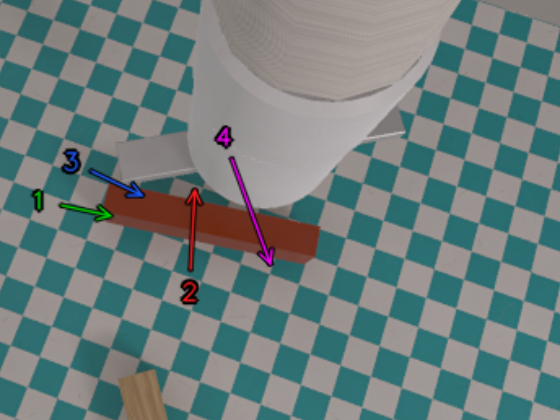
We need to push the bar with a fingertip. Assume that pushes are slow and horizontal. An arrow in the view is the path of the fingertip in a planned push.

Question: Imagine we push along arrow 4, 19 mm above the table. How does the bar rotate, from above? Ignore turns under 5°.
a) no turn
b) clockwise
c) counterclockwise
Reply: b

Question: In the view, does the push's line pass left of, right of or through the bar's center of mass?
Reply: Right of it

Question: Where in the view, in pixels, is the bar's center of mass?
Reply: (209, 224)
